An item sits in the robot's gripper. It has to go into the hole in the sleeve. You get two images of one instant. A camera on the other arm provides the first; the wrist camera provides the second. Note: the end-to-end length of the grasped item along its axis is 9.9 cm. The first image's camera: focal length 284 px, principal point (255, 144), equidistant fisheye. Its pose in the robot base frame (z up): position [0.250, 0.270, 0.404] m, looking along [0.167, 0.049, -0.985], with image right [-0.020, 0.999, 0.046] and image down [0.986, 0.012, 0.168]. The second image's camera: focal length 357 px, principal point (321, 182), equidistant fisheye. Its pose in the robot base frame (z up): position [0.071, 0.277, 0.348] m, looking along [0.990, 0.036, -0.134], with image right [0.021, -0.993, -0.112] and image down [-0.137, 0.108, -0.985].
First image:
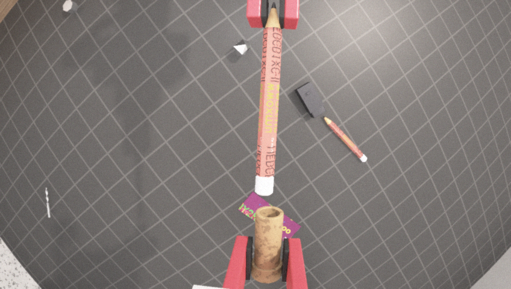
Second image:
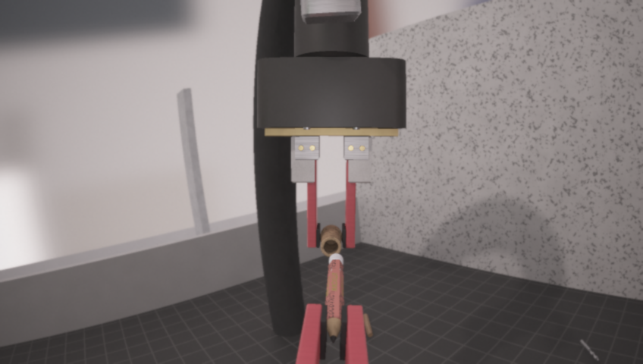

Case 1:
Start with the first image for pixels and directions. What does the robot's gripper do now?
Tilt the item's back end 6° toward the viewer, pivoting on its leading end. Move the item 0.003 m to the right and 0.007 m toward the viewer. Then guide it straight in.
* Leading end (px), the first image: (263, 193)
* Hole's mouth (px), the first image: (269, 212)
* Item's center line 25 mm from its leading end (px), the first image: (266, 146)
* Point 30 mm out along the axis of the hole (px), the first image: (272, 155)
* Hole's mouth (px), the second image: (331, 247)
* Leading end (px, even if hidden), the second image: (336, 259)
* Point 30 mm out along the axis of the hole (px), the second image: (330, 258)
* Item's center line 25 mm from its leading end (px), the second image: (335, 274)
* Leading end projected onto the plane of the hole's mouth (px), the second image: (336, 256)
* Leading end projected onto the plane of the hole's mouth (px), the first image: (263, 205)
